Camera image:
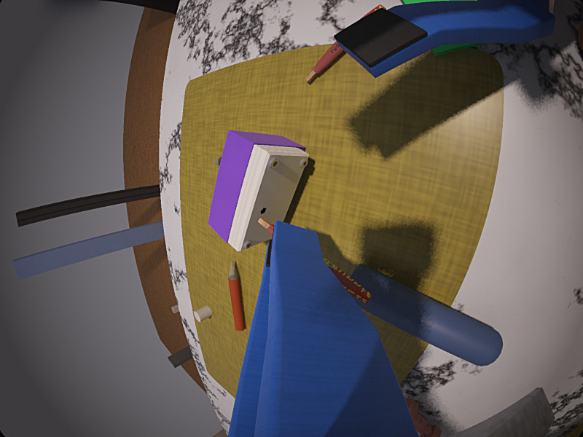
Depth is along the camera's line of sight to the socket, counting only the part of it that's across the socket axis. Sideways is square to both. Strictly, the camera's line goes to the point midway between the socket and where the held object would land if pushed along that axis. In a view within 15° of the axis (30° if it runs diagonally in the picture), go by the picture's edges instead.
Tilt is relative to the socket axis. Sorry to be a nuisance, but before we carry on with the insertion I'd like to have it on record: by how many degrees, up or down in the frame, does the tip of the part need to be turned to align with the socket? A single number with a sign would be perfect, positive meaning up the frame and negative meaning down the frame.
+2°
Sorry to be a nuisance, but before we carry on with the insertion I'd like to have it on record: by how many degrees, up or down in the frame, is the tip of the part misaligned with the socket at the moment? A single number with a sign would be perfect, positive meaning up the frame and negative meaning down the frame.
-2°
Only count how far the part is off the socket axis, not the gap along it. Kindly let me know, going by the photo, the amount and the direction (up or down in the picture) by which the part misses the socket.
Down, 5 mm
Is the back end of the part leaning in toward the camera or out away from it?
away
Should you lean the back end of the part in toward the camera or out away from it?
toward
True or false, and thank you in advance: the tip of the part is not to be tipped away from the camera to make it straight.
False
